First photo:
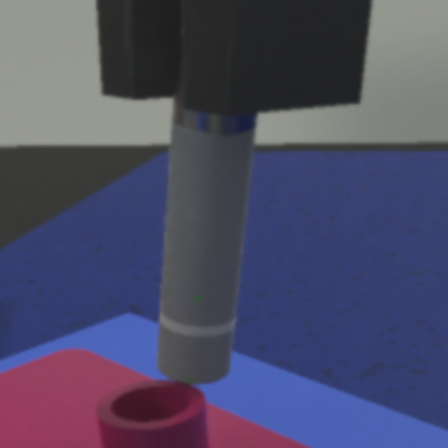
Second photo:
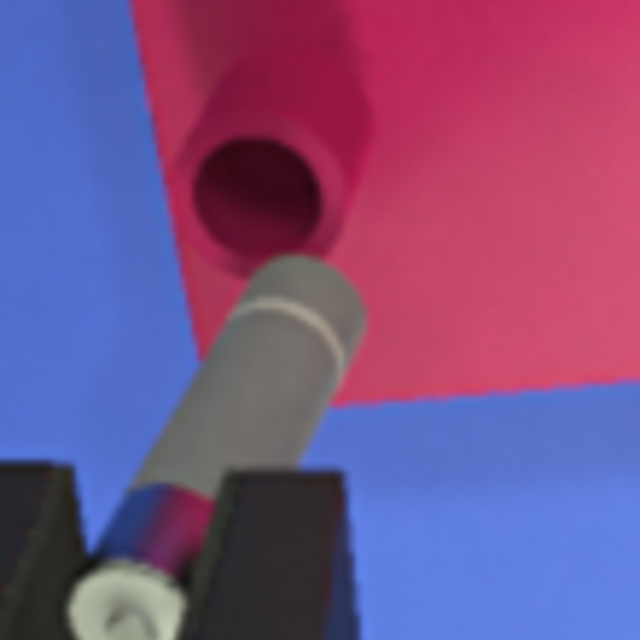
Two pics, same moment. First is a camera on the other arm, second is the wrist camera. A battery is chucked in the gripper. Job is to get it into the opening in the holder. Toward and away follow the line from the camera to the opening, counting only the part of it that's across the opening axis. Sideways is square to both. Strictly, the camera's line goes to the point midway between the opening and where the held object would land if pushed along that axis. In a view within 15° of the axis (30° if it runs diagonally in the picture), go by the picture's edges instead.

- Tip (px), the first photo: (193, 368)
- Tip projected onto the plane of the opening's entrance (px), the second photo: (308, 304)
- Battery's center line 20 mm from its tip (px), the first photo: (204, 232)
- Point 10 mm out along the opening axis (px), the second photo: (235, 246)
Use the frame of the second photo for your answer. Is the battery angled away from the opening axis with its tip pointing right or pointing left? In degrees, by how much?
4° right
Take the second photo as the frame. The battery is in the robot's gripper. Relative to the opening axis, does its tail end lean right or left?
Left
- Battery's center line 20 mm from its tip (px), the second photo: (236, 439)
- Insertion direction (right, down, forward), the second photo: [0.00, -0.28, 0.96]
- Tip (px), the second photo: (307, 309)
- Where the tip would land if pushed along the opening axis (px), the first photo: (193, 374)
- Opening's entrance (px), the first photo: (150, 403)
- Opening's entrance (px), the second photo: (257, 198)
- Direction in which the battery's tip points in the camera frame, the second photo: [0.13, -0.37, 0.92]
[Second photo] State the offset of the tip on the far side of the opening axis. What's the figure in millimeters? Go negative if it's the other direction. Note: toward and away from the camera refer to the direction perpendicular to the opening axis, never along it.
7.2
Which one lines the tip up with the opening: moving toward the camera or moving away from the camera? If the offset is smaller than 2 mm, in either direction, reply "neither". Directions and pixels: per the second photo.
Toward
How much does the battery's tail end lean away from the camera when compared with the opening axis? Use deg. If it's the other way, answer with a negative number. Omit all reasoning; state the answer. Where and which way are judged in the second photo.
8
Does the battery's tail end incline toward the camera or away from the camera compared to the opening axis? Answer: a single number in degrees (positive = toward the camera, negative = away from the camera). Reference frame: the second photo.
-8
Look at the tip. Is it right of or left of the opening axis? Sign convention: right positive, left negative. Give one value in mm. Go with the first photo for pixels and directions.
6.3
